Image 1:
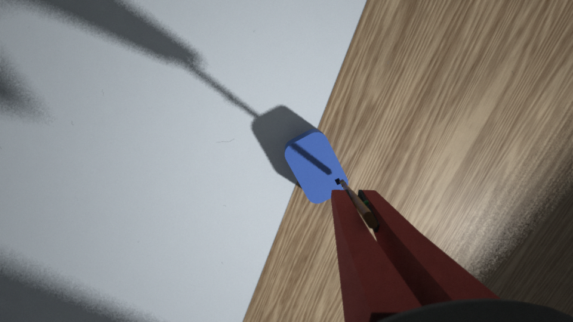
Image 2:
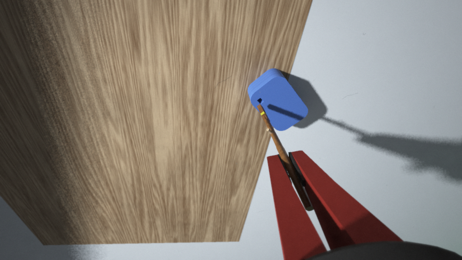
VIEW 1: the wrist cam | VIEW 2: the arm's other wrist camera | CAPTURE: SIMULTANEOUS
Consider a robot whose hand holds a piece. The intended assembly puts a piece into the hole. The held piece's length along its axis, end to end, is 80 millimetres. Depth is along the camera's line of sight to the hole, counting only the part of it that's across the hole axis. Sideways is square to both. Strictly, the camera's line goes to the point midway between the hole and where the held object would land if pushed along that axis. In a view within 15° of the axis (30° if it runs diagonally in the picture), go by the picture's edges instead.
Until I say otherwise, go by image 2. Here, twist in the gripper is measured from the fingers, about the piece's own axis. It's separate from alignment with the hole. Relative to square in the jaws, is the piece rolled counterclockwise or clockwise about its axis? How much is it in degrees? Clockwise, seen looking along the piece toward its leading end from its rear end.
Unclear from this view: probably between 8° clockwise and 35° counterclockwise. A closer look or another angle would help.

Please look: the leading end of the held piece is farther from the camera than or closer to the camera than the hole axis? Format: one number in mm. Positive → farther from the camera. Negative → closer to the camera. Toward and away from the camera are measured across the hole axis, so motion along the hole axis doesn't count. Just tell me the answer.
+0.8

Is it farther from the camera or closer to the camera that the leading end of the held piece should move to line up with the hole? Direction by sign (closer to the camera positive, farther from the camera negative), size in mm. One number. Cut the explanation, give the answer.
+0.8

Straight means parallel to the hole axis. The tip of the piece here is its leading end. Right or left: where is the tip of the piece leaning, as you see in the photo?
left

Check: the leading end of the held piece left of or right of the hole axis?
left

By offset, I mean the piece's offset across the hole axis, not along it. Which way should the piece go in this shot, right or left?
It should go right.

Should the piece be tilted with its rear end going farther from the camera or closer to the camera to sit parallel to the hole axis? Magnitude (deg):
closer, 11°

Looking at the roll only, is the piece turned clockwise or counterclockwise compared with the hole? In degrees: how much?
Can't tell exactly from this view: probably between 19° clockwise and 24° counterclockwise. A closer look or another angle would help.
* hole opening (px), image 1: (337, 181)
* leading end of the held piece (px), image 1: (342, 182)
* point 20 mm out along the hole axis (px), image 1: (344, 192)
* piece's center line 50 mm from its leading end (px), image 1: (355, 200)
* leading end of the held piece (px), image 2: (259, 106)
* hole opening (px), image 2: (260, 100)
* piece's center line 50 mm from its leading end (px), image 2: (285, 159)
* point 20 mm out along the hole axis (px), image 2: (266, 115)
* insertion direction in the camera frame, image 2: [-0.07, -0.60, 0.79]
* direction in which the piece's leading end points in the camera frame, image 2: [-0.21, -0.70, 0.68]
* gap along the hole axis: 5.4 mm
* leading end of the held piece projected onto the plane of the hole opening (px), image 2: (258, 102)
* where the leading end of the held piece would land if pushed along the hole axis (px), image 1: (340, 179)
